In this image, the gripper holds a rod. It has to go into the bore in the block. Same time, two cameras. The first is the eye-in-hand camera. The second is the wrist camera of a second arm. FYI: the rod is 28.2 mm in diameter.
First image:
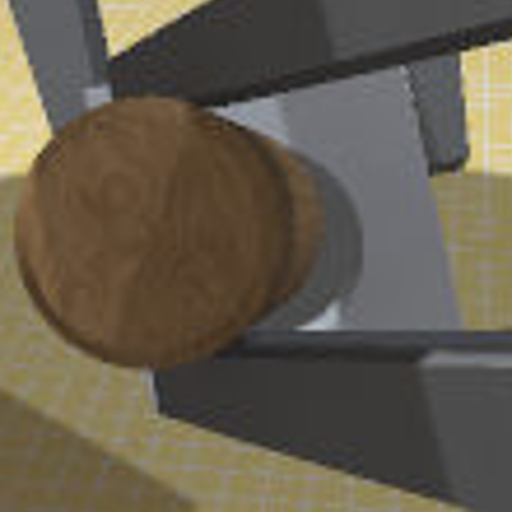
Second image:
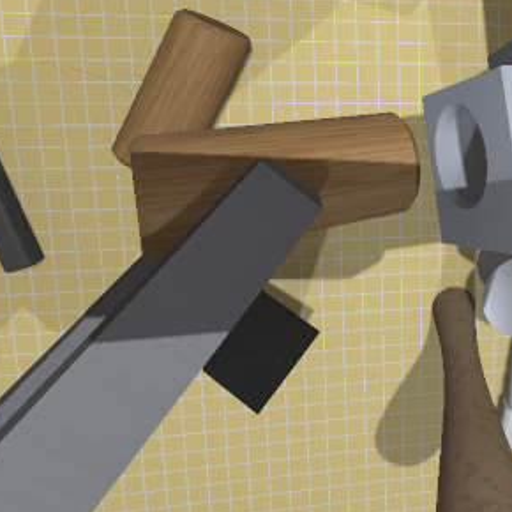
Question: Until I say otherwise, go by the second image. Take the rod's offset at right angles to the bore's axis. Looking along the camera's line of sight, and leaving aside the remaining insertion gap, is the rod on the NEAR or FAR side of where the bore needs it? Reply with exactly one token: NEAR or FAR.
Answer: NEAR
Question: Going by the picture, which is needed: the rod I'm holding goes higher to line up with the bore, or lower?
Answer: lower
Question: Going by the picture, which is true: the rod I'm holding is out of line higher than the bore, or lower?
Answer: higher
